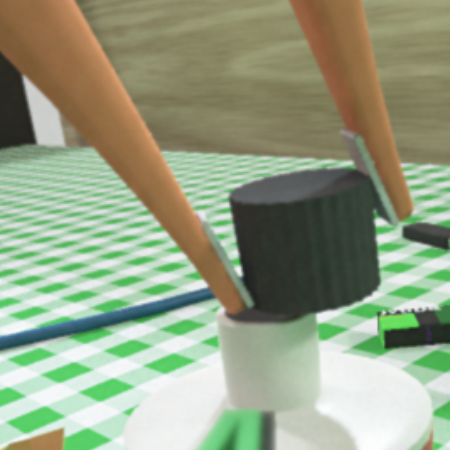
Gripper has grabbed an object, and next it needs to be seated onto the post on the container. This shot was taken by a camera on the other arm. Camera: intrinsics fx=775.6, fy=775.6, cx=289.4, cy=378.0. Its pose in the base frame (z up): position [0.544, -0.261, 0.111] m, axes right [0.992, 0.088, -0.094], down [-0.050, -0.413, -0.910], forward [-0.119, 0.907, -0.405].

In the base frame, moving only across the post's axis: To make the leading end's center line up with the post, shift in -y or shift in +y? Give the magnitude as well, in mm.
-y, 2.0 mm

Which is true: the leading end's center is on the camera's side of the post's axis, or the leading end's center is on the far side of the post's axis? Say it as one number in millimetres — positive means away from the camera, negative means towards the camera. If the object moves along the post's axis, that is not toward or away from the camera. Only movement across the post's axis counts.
0.8

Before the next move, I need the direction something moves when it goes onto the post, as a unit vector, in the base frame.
[0.00, 0.00, -1.00]

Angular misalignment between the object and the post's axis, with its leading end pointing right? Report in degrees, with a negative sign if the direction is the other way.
3

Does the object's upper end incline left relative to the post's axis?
Yes

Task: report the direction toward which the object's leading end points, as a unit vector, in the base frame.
[0.04, 0.03, -1.00]
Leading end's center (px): (313, 289)
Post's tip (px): (265, 308)
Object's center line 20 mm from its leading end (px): (300, 195)
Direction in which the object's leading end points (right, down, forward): [0.14, 0.89, 0.43]
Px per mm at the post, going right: 4.7
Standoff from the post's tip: 2.7 mm
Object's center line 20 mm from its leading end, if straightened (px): (305, 194)
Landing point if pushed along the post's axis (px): (314, 302)
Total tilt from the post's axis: 3°
